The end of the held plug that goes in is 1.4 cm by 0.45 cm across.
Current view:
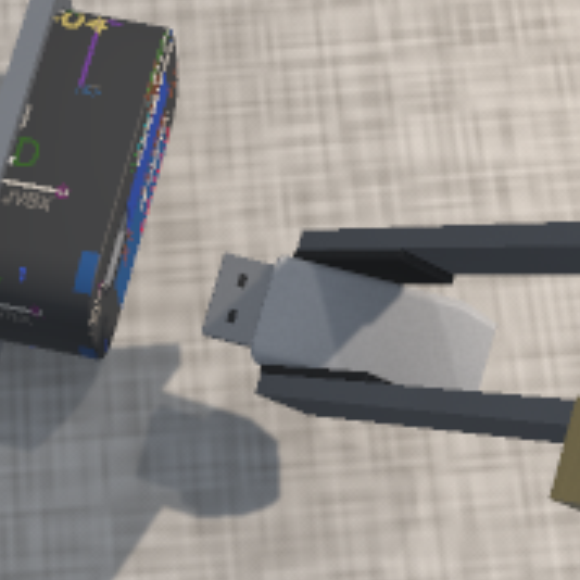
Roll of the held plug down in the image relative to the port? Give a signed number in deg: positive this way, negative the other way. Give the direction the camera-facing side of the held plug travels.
13
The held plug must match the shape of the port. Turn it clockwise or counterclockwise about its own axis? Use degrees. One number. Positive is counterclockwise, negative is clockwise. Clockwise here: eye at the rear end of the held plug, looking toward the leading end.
-13
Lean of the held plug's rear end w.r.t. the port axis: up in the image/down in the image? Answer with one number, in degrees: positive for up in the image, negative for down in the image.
-3
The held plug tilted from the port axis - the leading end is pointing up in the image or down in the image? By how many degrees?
Up, 3°
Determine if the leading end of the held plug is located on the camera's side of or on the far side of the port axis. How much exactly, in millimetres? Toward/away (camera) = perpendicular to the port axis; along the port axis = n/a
Unclear from this view: somewhere between 15 mm to the camera's side and 2 mm to the camera's side. A closer look or another angle would help.
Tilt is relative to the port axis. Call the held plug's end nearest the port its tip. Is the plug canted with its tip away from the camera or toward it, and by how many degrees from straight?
Tip away from the camera, 4°
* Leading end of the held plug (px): [214, 295]
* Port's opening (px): [116, 251]
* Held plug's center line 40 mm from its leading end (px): [447, 355]
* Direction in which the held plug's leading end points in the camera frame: [-0.95, -0.26, 0.15]
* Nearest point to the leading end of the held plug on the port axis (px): [226, 272]
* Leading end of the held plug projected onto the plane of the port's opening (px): [101, 273]
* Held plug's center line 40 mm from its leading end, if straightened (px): [451, 341]
